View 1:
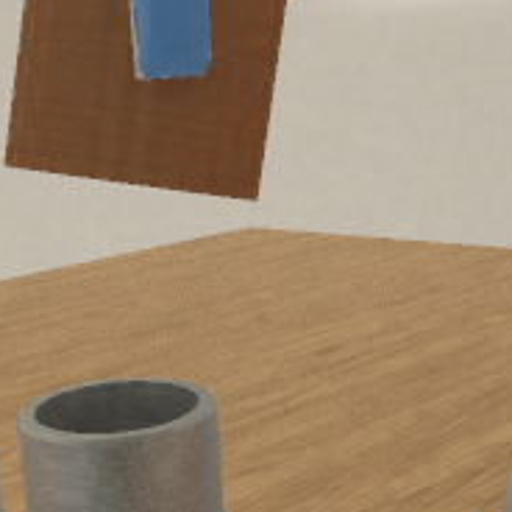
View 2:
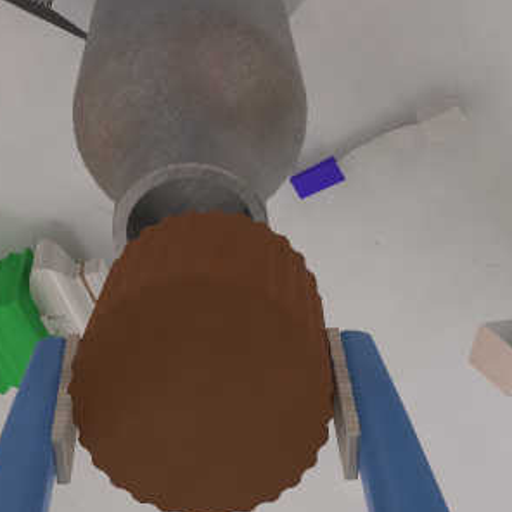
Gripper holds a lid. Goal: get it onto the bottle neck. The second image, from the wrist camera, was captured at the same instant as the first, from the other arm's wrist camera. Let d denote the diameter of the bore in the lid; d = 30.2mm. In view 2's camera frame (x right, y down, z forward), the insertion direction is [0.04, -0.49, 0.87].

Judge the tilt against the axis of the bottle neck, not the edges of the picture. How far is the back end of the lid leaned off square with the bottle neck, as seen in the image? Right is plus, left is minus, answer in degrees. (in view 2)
-4°

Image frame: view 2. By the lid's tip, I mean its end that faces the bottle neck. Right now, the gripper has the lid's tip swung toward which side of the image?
Right

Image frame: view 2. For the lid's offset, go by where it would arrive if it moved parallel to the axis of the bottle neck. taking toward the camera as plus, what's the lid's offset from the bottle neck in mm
+4.3 mm

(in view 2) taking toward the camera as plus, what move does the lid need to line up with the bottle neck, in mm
-4.3 mm

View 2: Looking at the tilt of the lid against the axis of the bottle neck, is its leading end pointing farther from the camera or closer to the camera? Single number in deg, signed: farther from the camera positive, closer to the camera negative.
13

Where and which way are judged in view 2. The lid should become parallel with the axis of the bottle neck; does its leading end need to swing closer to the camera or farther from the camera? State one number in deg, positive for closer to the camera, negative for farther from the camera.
13
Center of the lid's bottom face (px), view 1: (131, 183)
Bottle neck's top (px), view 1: (116, 405)
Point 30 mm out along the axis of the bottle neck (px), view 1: (97, 194)
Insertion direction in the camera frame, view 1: [0.08, 0.98, 0.19]
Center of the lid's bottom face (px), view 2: (210, 314)
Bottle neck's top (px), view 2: (190, 233)
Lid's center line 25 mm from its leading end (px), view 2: (201, 386)
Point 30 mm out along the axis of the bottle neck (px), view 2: (191, 332)
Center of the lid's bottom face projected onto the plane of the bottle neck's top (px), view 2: (206, 213)
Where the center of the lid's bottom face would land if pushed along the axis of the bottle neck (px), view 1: (149, 408)

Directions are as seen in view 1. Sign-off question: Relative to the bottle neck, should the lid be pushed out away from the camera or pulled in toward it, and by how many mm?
Out away from the camera, 2.5 mm

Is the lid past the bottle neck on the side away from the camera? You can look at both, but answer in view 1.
No
